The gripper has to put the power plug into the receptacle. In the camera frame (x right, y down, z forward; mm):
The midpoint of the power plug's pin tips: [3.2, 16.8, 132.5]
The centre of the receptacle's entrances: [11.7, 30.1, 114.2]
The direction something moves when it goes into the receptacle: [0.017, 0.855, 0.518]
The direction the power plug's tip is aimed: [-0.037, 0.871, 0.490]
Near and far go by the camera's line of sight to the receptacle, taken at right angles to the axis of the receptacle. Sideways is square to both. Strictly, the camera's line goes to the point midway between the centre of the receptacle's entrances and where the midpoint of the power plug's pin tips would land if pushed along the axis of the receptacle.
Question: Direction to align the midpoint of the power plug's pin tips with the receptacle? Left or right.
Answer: right

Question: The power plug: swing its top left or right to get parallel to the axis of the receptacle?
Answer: left

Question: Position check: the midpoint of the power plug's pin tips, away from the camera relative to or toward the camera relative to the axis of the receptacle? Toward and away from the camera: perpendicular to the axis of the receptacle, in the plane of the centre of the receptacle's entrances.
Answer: away

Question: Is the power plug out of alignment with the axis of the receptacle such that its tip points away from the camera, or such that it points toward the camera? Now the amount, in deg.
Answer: toward, 2.0°
